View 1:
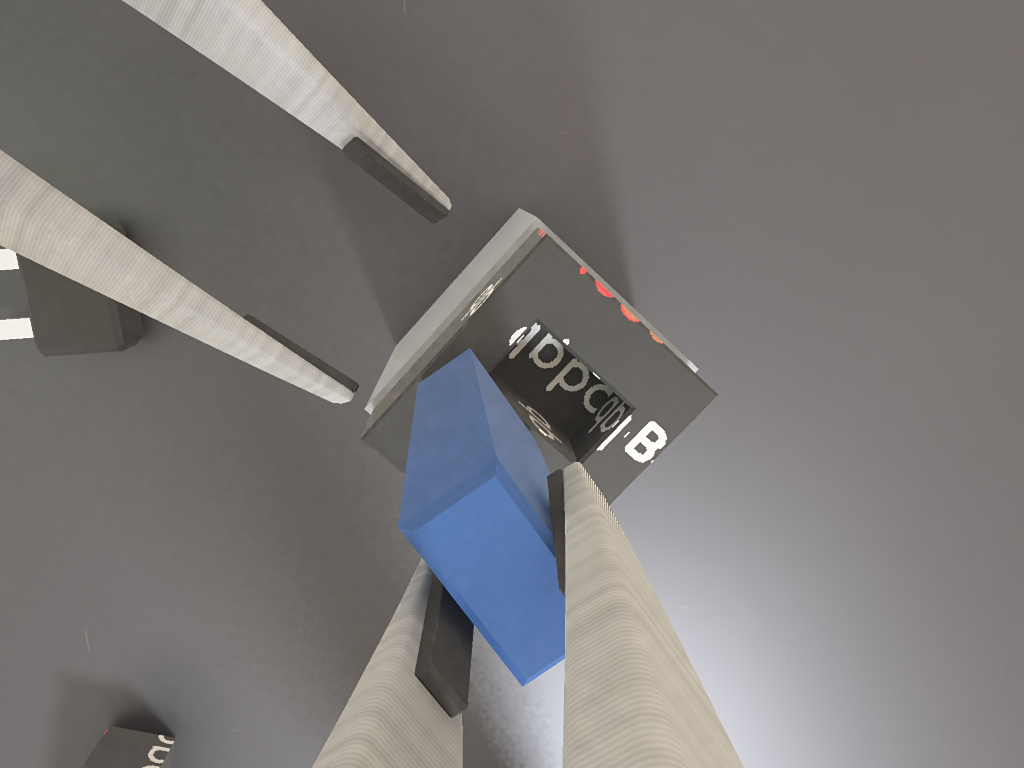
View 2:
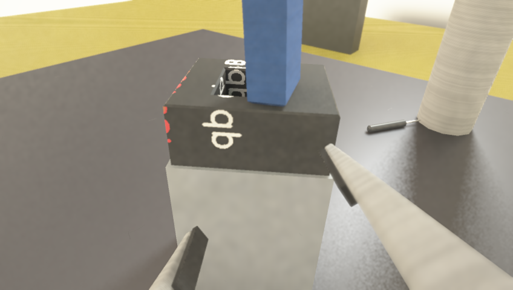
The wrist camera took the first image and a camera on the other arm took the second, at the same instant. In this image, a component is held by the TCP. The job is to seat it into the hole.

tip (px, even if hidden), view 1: (477, 411)
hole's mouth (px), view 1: (557, 394)
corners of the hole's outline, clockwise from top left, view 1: (536, 322), (631, 408), (578, 463), (483, 380)
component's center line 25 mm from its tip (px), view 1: (483, 441)
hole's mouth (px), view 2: (240, 80)
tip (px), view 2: (275, 92)
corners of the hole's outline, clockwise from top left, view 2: (225, 67), (263, 70), (259, 96), (213, 93)
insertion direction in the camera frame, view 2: [-0.04, 0.85, 0.53]
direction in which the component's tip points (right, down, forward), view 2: [0.03, 0.85, 0.53]
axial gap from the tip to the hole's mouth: 0.7 mm
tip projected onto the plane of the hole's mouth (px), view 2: (275, 93)
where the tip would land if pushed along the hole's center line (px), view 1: (477, 410)
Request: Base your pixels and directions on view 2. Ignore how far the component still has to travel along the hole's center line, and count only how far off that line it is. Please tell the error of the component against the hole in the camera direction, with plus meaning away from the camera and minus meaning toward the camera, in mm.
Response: -11.4 mm
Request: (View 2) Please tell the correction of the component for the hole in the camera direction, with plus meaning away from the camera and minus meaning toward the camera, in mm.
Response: +11.4 mm
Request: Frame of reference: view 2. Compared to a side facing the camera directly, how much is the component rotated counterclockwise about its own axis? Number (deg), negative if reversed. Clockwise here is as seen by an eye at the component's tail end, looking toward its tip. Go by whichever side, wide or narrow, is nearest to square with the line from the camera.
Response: -15
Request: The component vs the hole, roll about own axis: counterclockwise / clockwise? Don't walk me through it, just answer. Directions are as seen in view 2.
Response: clockwise
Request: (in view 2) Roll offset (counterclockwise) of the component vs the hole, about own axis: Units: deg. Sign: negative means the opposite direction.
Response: -13
